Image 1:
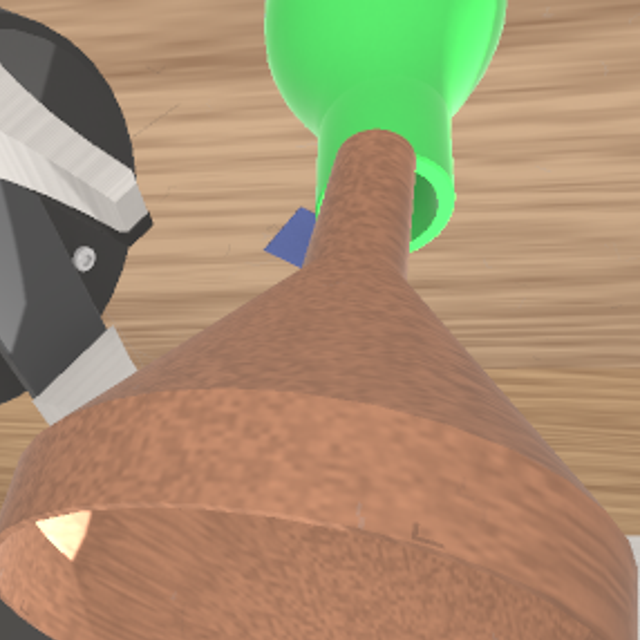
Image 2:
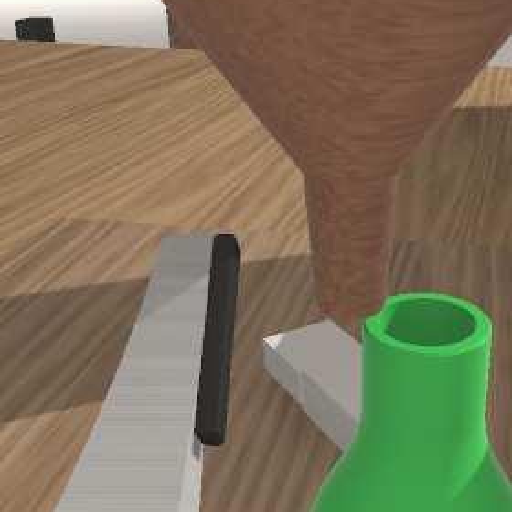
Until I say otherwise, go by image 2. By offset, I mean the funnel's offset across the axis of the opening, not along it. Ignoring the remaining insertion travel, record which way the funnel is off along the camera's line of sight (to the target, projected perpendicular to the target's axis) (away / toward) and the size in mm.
Toward, 0.9 mm

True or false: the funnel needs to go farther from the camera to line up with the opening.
True

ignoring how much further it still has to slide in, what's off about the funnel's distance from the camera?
it's too close

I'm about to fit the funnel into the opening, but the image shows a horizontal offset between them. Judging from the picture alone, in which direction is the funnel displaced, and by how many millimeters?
Left, 11.9 mm.

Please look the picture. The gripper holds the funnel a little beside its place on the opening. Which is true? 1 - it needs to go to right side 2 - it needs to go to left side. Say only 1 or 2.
1

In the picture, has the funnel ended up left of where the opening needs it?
Yes

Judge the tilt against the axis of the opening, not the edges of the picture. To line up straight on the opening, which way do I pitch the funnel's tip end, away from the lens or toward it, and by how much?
Toward the lens, 8°

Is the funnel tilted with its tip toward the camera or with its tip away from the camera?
It's tilted 8° with its tip away from the camera.

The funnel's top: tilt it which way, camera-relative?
Away from the camera.
